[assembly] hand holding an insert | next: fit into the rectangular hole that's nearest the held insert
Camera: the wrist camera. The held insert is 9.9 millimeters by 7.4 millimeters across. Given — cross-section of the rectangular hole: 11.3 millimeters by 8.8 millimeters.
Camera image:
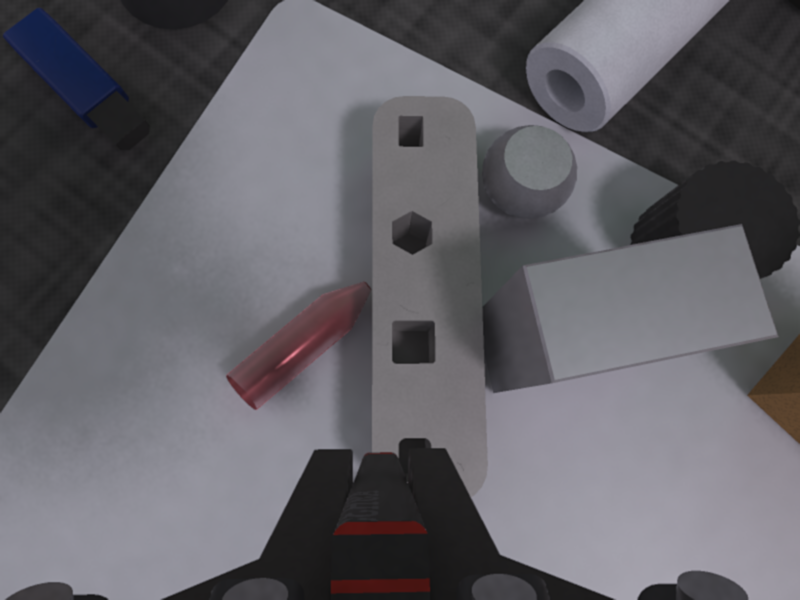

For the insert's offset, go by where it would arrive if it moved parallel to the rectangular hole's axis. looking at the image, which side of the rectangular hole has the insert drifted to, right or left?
left

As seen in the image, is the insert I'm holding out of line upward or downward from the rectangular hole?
downward
